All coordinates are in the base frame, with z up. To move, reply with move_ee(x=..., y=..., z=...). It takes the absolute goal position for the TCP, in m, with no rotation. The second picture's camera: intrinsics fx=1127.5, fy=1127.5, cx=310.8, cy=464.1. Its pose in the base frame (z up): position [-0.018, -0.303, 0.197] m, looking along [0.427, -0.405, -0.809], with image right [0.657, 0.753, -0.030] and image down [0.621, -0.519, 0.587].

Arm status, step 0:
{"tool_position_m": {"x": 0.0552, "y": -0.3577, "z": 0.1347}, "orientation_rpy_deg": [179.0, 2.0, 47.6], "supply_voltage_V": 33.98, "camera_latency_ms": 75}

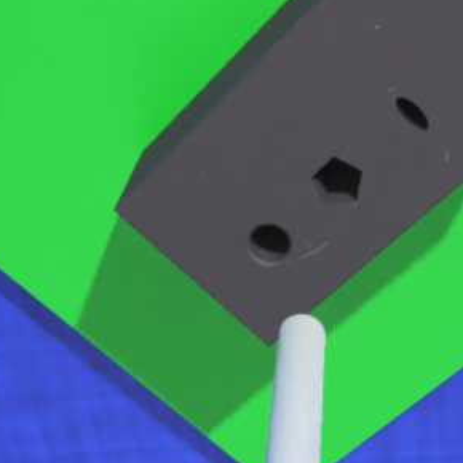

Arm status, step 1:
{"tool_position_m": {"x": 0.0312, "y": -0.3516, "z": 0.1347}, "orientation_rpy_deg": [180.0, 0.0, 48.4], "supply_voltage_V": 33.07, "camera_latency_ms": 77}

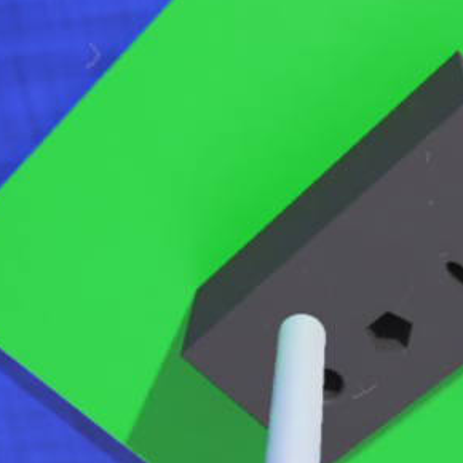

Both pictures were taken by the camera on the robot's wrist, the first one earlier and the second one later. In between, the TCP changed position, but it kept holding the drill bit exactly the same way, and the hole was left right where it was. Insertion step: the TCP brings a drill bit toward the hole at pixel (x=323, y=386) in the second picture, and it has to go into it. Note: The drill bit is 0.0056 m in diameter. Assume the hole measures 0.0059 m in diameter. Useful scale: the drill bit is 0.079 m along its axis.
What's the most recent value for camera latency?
77 ms
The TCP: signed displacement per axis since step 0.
{"x": -0.0240, "y": 0.0061, "z": 0.0000}
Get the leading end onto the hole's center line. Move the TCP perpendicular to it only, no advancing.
move_ee(x=0.0517, y=-0.3666, z=0.1347)
